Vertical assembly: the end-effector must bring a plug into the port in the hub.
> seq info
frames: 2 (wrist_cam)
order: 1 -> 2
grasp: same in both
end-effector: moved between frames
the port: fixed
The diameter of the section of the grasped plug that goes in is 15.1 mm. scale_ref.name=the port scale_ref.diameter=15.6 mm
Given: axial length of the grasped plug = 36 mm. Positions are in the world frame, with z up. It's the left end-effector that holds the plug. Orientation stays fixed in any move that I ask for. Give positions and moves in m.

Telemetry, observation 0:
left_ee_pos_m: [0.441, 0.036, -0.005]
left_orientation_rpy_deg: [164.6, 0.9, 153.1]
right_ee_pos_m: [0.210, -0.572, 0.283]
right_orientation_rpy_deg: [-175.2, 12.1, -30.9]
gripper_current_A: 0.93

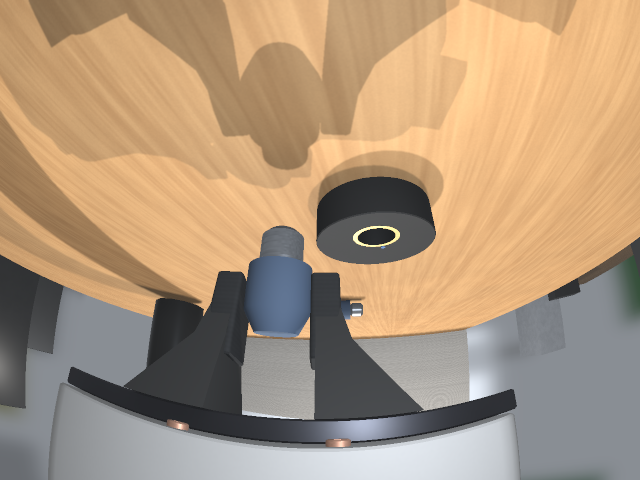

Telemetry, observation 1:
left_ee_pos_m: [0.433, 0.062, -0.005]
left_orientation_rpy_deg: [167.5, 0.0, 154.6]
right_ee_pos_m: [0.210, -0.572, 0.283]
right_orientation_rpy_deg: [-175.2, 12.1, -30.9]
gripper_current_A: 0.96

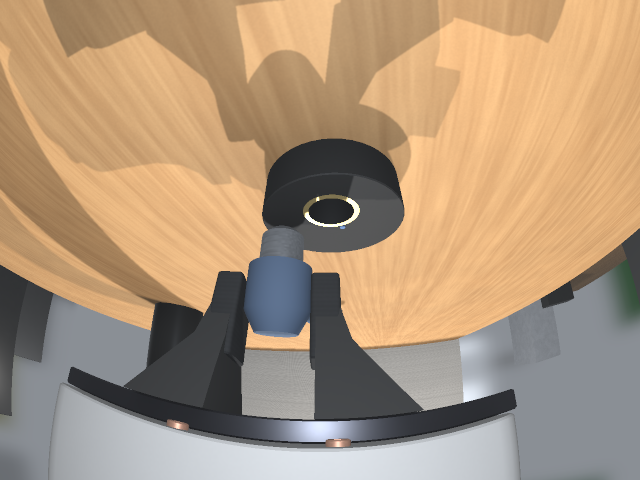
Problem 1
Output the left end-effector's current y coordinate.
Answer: 0.062 m

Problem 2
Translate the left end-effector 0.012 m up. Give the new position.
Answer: [0.433, 0.062, 0.007]

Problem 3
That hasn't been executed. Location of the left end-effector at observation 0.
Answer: [0.441, 0.036, -0.005]

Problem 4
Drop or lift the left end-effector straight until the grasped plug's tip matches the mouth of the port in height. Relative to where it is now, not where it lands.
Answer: [0.000, 0.000, -0.003]
